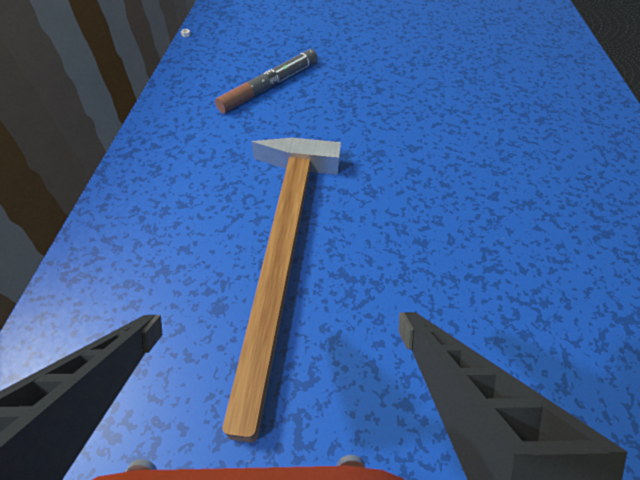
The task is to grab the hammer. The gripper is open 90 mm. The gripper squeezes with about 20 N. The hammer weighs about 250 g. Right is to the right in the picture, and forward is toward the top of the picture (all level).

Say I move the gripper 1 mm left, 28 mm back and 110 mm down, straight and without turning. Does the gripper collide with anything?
No.
